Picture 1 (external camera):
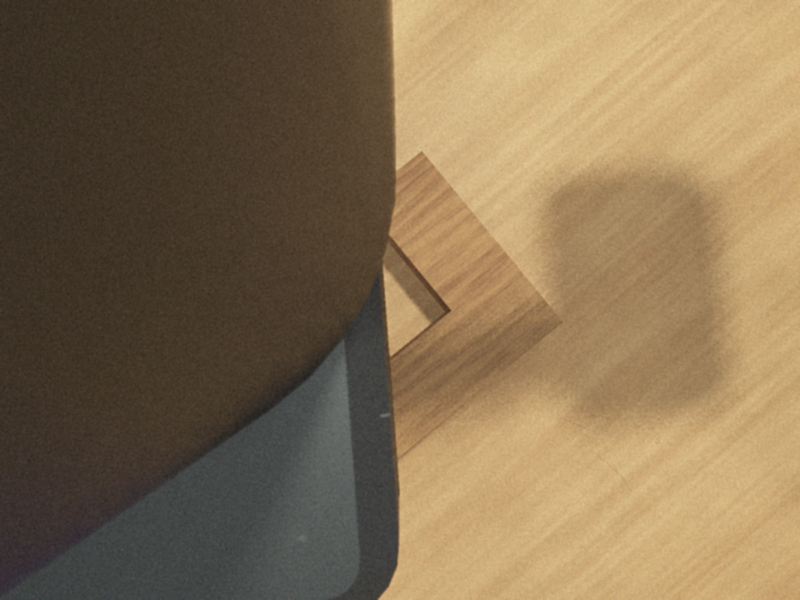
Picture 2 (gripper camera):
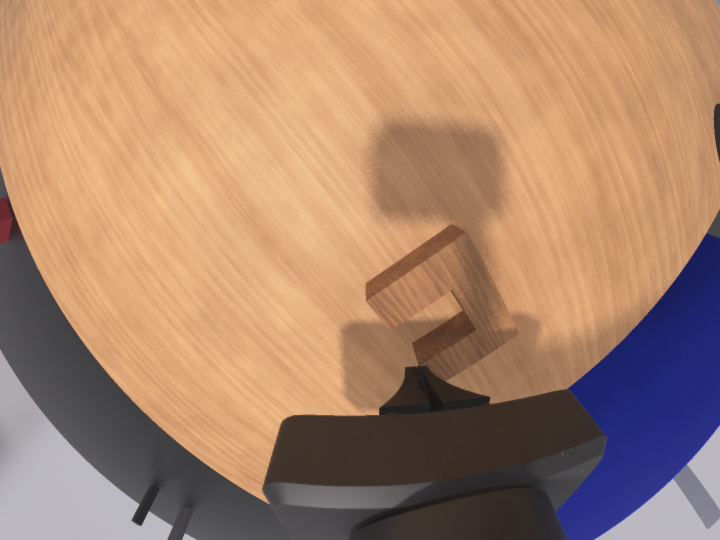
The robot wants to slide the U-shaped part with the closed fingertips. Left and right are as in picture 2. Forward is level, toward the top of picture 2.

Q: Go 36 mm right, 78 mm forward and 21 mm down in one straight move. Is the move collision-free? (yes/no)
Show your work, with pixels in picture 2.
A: Path of the gripper's tip: [414, 376] to [485, 221]
Height above the table: 34 mm to 12 mm
After 40 mm, a finger hits the U-shaped part at [455, 294].
Answer: no
